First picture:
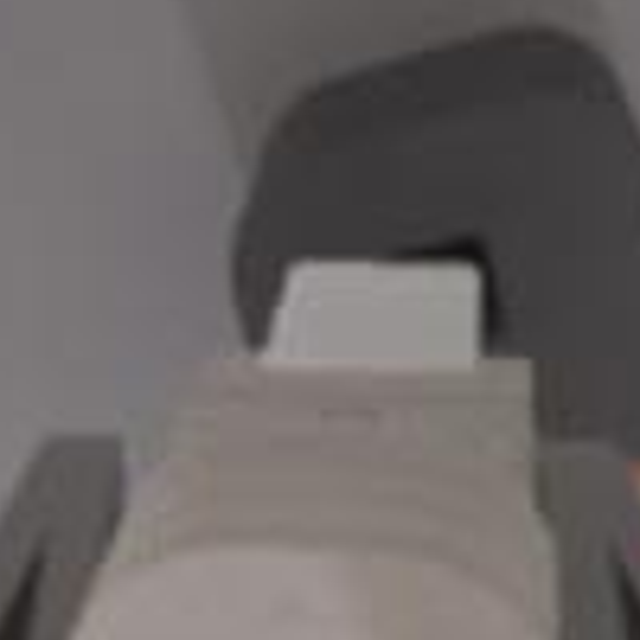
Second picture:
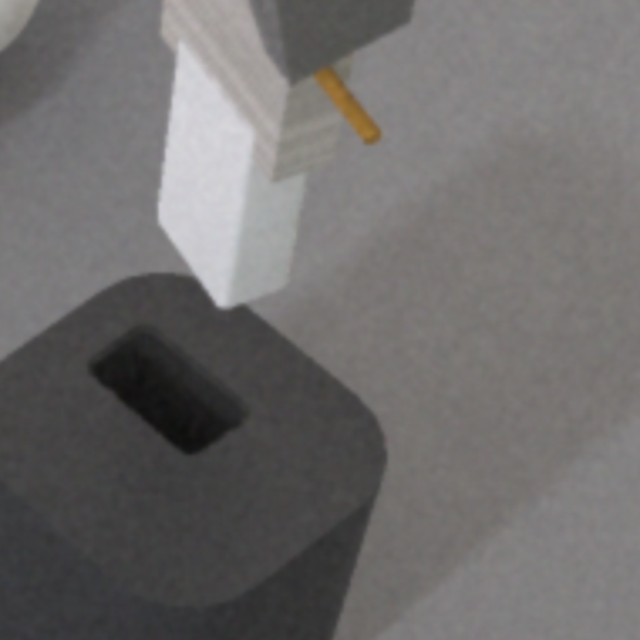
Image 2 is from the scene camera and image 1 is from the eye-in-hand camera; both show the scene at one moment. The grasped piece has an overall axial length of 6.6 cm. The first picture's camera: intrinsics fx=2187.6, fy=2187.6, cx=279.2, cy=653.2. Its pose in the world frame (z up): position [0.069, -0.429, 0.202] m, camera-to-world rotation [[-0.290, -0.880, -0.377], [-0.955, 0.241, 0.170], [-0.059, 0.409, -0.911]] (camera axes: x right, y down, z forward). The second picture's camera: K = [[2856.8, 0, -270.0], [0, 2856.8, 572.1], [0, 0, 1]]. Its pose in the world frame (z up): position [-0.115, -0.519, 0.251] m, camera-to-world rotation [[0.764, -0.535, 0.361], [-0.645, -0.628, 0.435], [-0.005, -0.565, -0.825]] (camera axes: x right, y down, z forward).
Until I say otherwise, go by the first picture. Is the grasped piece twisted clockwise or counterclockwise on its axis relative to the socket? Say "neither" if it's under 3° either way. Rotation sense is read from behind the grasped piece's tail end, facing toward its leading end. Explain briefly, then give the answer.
Across its leading end, its midline runs from (297, 307) to (472, 313)
Matched to the socket, that would run from (300, 333) to (469, 287)
So it's rolled about 17° clockwise
Answer: Clockwise
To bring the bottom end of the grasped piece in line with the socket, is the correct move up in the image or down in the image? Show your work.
Leading end at (384, 310), socket at (406, 306)
Gap along the axis ≈ 16.2 mm
Pushed straight in, it lands at (387, 254)
Its miss has a component of 51.7 px up in the image
Scale that way ≈ 12.67 px/mm
Offset = 51.7 / 12.67 = 4.1 mm
Answer: Down
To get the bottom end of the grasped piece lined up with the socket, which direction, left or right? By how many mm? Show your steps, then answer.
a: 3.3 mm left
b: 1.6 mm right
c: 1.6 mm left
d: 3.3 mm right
Leading end at (384, 310), socket at (406, 306)
Gap along the axis ≈ 16.2 mm
Pushed straight in, it lands at (387, 254)
Its miss has a component of 20.2 px left
Scale that way ≈ 12.91 px/mm
Offset = 20.2 / 12.91 = 1.6 mm
Answer: b
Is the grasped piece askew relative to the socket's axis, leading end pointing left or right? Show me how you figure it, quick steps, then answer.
Leading end at (384, 310)
50 mm back along its center line: (334, 593)
If it were straight, that would be at (369, 579)
The difference has a component of 34.7 px left
At about 20.11 px/mm, that's 34.7 / 20.11 = 1.7 mm
Its tail end leans asin(1.7 / 50) = 2° that way, so its leading end points right
Answer: Right
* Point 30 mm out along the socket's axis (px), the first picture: (404, 428)
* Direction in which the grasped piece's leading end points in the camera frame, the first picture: [0.09, -0.42, 0.90]
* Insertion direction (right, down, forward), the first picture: [0.06, -0.41, 0.91]
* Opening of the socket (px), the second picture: (168, 389)
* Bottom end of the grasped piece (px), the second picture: (220, 253)
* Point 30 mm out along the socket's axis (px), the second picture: (209, 175)
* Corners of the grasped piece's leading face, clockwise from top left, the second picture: (156, 219), (220, 197), (286, 287), (221, 311)
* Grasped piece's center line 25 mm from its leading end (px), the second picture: (251, 53)
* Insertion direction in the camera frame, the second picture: [0.01, 0.57, 0.82]
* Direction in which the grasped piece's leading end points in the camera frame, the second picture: [0.03, 0.59, 0.81]
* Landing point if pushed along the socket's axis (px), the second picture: (197, 363)
